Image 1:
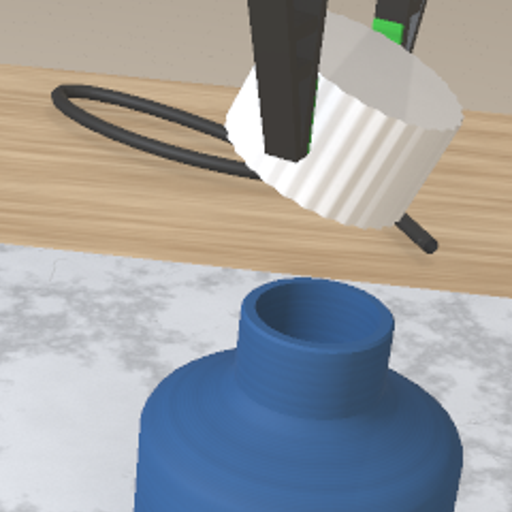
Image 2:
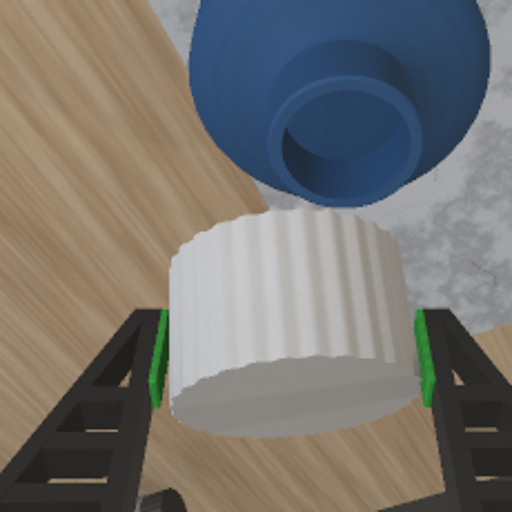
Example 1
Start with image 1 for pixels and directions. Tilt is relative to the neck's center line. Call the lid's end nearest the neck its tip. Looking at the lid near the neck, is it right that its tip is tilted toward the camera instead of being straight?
No
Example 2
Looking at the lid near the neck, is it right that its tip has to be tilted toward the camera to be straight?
Yes
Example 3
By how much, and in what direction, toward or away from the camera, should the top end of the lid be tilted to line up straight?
3° away from the camera
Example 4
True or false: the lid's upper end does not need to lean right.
true
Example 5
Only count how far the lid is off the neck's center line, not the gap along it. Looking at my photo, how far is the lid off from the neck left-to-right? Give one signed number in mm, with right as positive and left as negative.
-4.8 mm
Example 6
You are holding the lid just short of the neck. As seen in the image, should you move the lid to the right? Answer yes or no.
Yes
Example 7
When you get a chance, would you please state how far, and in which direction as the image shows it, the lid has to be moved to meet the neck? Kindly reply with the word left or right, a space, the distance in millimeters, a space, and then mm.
right 4.8 mm
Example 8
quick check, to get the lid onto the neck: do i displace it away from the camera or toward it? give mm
away from the camera, 12.3 mm
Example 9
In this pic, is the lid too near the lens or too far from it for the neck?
Too near
